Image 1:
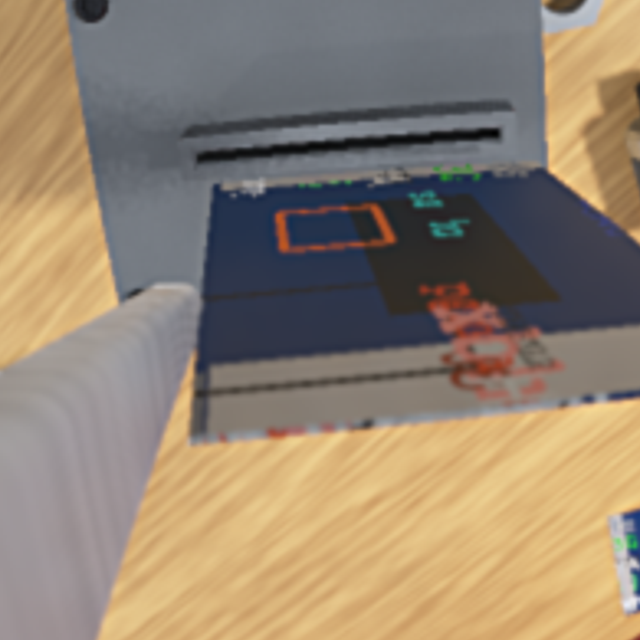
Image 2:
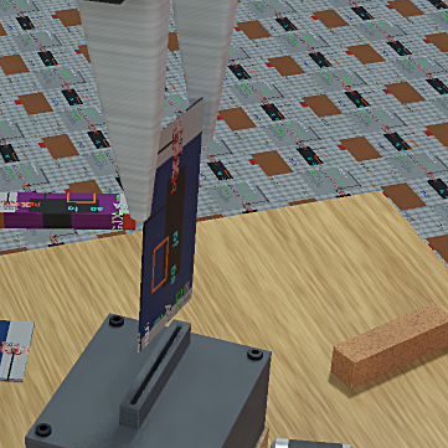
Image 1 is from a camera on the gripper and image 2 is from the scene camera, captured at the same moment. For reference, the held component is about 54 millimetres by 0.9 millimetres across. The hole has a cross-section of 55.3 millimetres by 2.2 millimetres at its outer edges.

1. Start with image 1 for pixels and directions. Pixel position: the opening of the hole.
[346, 145]
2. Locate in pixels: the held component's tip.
[377, 173]
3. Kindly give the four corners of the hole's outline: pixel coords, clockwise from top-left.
[196, 153], [498, 128], [499, 140], [197, 164]
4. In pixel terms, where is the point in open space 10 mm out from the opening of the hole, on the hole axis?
[343, 160]
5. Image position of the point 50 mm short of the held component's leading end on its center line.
[433, 271]
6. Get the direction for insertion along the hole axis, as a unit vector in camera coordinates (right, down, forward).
[-0.01, -0.41, 0.91]
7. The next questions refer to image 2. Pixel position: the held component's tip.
[165, 324]
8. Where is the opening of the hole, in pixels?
[156, 362]
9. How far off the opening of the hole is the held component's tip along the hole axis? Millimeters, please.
15 mm
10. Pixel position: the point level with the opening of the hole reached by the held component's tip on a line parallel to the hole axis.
[164, 355]
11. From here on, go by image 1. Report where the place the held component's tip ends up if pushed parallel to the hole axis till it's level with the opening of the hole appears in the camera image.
[379, 148]
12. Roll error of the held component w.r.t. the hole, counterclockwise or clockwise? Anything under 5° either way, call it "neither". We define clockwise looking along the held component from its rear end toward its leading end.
neither
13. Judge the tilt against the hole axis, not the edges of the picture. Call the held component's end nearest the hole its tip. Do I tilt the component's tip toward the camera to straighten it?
Yes.
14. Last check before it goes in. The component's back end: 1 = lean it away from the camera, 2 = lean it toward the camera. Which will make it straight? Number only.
1
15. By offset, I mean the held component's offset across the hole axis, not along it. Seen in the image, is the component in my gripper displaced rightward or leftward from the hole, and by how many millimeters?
Rightward, 6 mm
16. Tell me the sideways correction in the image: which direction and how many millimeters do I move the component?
Left, 6 mm
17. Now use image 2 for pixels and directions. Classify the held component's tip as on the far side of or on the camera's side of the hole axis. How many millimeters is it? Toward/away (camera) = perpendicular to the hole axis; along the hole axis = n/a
far side, 5 mm
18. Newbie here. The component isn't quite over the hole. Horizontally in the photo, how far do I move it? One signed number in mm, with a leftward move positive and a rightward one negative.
+3 mm
